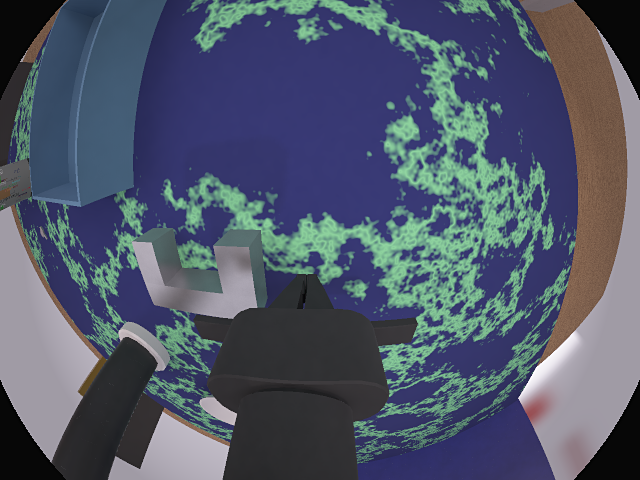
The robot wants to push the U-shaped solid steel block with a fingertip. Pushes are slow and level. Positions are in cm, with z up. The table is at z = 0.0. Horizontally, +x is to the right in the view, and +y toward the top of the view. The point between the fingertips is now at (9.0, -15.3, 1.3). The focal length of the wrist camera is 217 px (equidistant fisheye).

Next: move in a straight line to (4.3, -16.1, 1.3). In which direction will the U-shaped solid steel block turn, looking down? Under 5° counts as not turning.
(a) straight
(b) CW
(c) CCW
a
